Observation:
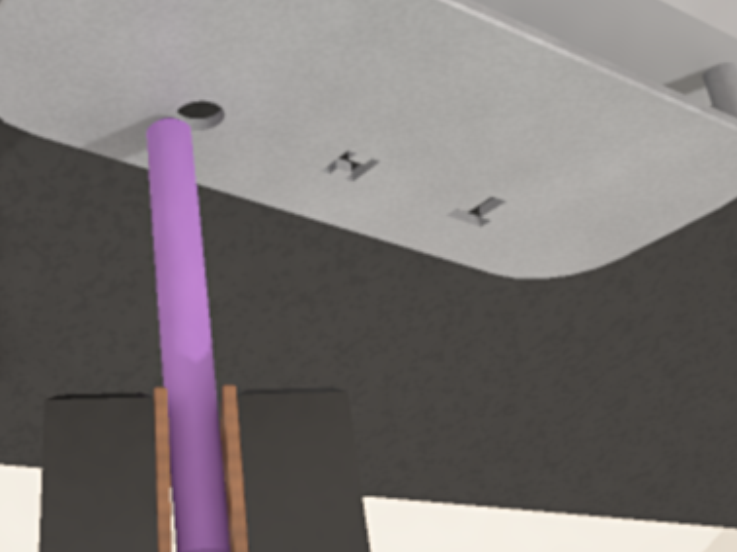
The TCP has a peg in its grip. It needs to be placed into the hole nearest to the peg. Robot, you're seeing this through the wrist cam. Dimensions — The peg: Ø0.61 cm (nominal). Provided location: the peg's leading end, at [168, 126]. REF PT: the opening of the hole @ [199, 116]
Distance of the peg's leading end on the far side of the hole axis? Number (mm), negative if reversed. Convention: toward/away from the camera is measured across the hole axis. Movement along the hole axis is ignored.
1.7

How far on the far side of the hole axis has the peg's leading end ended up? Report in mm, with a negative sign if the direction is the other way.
1.7

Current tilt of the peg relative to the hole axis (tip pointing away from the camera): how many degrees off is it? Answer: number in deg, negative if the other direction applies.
1

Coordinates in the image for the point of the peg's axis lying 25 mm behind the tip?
[181, 286]

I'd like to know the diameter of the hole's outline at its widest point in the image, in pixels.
50

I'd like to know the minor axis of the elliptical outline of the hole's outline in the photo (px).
30

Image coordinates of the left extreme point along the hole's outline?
[174, 117]

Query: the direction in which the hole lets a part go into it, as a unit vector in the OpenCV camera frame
[-0.01, -0.88, 0.48]

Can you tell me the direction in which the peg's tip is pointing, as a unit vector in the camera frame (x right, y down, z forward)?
[-0.04, -0.87, 0.50]

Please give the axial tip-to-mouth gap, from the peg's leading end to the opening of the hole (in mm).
0.2

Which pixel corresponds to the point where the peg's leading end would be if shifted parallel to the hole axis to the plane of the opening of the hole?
[168, 125]
